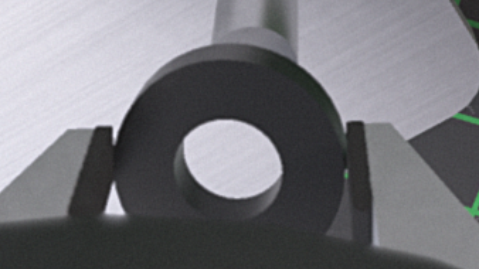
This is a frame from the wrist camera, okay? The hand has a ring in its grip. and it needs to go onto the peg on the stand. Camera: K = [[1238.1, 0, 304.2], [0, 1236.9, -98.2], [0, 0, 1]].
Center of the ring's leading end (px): (235, 149)
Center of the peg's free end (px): (252, 68)
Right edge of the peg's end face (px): (298, 72)
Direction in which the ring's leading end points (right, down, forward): [0.08, -0.20, 0.98]
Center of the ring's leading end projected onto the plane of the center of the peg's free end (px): (240, 94)
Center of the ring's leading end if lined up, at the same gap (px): (249, 122)
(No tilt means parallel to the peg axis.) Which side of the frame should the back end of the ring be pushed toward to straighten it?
Right
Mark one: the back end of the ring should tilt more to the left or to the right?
right
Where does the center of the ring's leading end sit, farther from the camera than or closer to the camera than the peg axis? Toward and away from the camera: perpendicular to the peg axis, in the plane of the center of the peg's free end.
Farther
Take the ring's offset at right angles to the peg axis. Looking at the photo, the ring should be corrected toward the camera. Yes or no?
Yes
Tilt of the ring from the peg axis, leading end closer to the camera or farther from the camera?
Farther
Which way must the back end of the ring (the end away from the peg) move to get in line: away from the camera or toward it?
Away from the camera
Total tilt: 9 degrees
